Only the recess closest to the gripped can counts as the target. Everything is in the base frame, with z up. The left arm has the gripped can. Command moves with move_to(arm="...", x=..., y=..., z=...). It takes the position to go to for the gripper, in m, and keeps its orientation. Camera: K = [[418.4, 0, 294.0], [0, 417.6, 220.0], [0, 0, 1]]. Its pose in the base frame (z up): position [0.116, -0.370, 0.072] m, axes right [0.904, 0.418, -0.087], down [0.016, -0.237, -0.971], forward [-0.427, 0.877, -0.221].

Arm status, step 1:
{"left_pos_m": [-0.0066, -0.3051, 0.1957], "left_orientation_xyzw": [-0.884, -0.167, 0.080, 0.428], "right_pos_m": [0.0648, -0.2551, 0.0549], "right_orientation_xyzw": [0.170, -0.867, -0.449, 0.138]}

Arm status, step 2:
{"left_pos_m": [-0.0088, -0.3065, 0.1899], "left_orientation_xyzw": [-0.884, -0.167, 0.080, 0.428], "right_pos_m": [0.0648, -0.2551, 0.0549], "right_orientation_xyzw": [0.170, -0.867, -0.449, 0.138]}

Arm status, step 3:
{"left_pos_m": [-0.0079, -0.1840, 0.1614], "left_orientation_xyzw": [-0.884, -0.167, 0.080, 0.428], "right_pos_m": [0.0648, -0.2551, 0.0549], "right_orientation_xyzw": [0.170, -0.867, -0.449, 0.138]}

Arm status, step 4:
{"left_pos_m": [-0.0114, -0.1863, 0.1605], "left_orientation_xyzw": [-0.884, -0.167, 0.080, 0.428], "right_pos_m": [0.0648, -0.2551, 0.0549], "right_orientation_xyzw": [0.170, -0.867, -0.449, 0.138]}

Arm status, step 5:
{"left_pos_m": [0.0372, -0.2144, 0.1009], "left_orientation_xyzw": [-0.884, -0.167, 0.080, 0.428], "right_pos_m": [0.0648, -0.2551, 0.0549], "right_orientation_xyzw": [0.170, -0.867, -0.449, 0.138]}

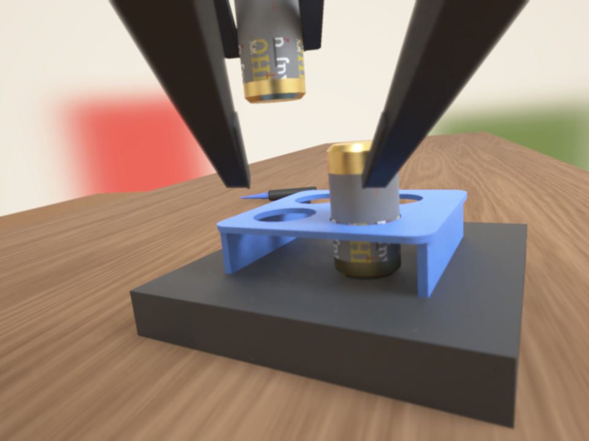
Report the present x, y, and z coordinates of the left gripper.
[0.0372, -0.2144, 0.1009]

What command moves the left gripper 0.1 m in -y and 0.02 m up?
move_to(arm="left", x=0.0372, y=-0.3144, z=0.1209)
